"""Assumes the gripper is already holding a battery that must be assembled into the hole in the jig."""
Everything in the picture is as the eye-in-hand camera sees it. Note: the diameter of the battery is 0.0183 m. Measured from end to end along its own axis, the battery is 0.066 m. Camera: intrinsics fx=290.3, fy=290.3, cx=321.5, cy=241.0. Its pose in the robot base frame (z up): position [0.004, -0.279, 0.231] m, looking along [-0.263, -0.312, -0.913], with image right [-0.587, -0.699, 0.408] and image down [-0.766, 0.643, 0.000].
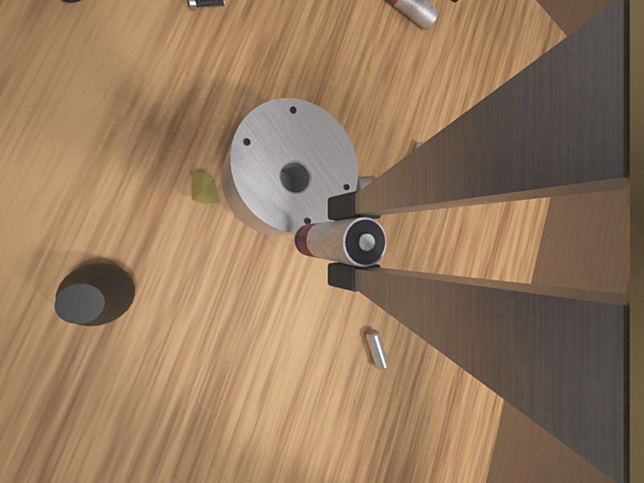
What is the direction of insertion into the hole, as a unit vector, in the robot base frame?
[0.00, 0.00, -1.00]

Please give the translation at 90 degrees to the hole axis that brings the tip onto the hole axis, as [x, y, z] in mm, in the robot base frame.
[31.6, -24.5, 0.0]

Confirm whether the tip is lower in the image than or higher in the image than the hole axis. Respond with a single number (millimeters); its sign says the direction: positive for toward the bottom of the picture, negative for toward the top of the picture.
38

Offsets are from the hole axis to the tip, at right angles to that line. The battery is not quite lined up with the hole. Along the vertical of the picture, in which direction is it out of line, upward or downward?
Downward

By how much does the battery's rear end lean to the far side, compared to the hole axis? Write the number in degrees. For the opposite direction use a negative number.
-3

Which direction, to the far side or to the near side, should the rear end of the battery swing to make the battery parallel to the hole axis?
far side

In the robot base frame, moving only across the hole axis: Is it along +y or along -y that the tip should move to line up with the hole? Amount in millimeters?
-y, 25 mm

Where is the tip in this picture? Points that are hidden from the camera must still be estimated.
(309, 240)

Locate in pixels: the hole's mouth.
(295, 177)

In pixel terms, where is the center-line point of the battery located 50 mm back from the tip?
(347, 241)

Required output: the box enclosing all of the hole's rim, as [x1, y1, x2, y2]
[281, 161, 310, 192]

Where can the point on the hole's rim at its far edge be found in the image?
(309, 173)

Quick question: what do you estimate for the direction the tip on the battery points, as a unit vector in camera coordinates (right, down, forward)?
[-0.35, -0.02, 0.94]

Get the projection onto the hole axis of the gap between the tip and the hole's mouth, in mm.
20 mm

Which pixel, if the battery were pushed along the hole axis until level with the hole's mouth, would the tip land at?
(298, 240)

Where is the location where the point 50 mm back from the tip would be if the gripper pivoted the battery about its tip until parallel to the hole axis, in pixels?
(354, 239)

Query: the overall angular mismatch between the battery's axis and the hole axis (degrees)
3°
